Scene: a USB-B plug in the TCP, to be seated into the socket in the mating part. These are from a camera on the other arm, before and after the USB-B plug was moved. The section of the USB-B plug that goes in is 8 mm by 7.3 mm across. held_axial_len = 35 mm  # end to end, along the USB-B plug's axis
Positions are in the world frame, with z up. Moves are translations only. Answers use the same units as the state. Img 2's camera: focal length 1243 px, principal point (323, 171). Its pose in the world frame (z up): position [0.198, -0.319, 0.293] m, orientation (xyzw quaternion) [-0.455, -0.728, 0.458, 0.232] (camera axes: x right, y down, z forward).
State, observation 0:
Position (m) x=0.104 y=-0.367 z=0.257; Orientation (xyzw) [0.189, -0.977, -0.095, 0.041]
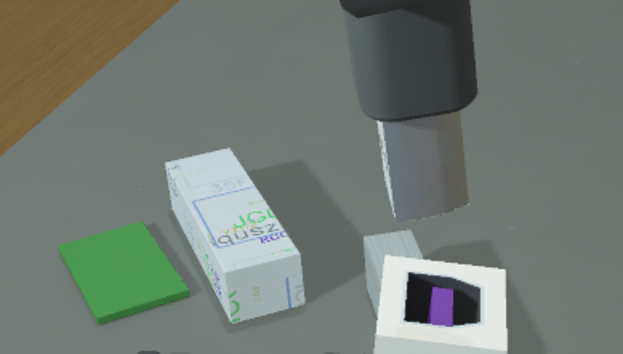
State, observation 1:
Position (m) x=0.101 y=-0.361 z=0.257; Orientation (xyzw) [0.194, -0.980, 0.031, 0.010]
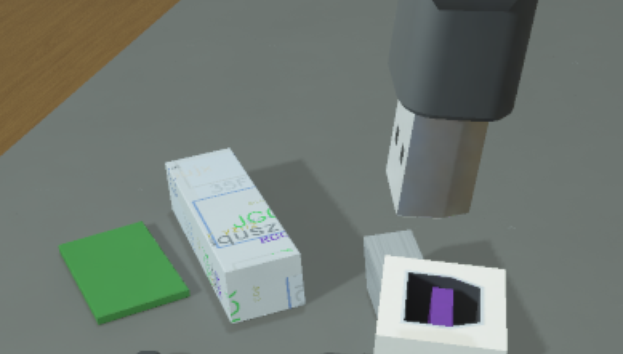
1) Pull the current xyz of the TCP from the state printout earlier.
x=0.101 y=-0.361 z=0.257
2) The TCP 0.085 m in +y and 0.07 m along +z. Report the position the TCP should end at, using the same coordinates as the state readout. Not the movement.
x=0.101 y=-0.276 z=0.327
